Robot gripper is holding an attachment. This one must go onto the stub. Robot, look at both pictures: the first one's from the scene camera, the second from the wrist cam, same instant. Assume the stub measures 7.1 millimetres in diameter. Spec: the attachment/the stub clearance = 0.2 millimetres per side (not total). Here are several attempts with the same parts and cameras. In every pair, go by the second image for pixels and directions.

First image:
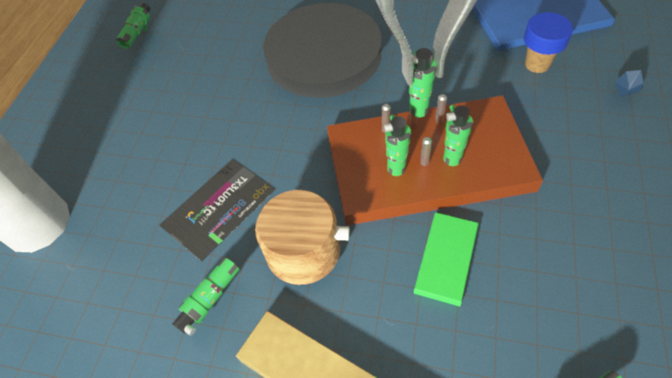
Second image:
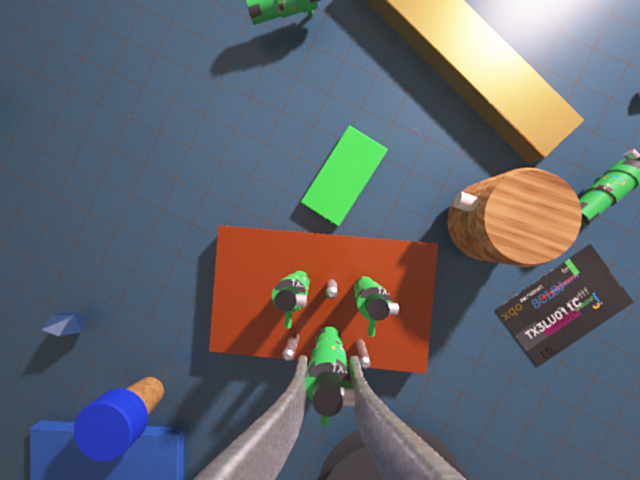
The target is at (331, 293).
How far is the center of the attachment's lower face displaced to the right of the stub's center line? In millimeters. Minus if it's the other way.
-1.2
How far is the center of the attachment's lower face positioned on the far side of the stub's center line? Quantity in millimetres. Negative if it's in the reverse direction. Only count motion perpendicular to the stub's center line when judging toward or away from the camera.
25.8
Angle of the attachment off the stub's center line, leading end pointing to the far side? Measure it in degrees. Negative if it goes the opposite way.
0
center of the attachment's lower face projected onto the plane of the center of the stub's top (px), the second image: (329, 336)

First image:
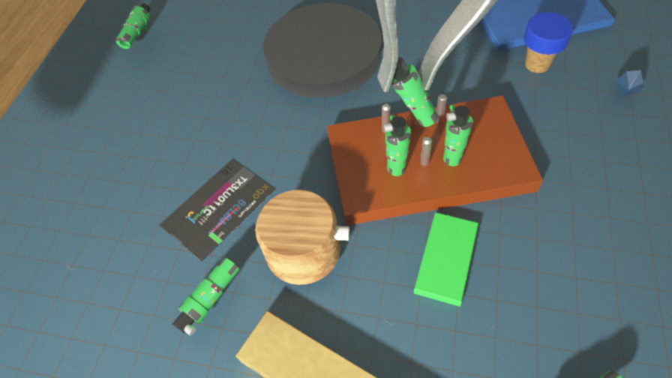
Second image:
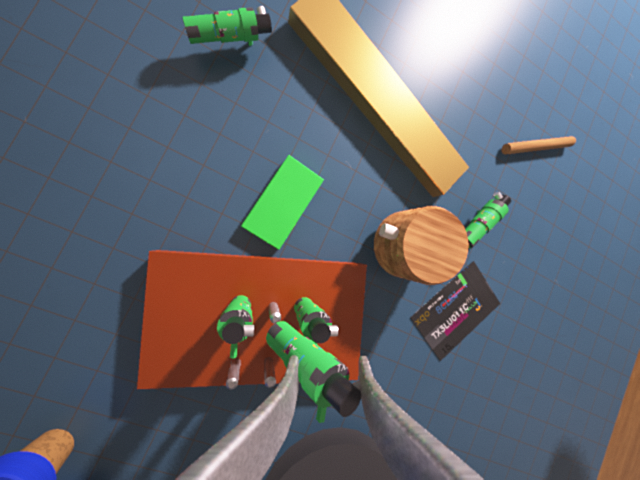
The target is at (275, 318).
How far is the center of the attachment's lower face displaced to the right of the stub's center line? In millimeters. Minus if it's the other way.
-0.4
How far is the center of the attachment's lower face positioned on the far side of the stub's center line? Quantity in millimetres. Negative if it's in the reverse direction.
2.0
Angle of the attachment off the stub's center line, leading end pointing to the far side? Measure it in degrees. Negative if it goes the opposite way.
-16
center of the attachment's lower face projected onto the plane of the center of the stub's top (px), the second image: (275, 322)

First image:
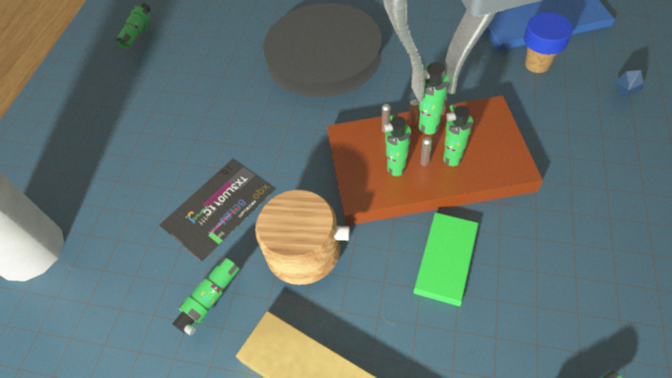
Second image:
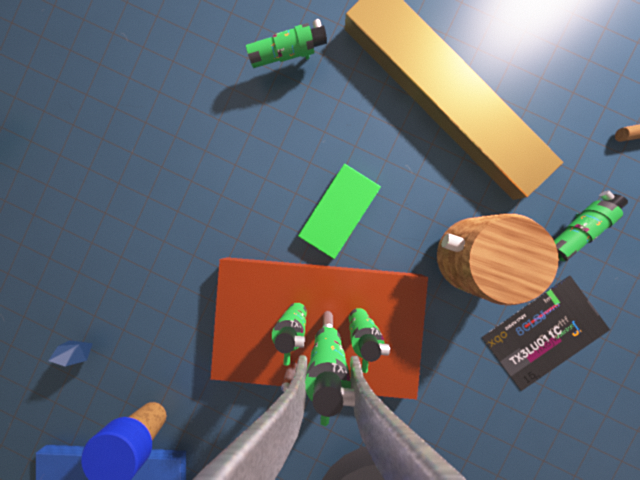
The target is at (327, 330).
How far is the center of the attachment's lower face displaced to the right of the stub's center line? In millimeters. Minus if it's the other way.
0.0
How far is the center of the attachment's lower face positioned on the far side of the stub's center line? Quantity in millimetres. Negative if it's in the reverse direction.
0.0
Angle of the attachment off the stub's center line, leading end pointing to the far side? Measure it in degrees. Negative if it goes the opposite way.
0
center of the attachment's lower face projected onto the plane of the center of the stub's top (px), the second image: (327, 330)

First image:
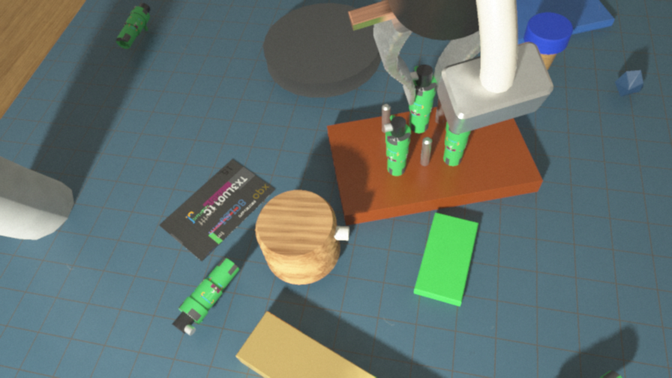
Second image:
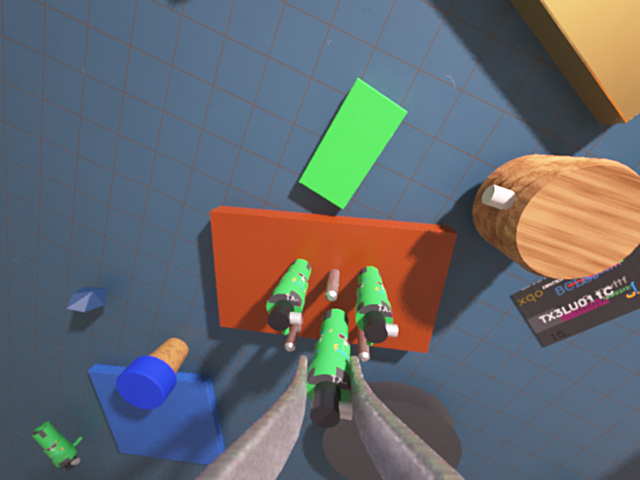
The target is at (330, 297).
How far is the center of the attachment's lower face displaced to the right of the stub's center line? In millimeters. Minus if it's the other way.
4.3
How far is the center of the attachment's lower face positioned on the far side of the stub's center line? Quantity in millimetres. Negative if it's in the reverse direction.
12.0
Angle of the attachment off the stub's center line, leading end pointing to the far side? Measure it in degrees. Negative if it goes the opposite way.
0
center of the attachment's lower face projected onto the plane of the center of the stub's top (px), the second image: (336, 316)
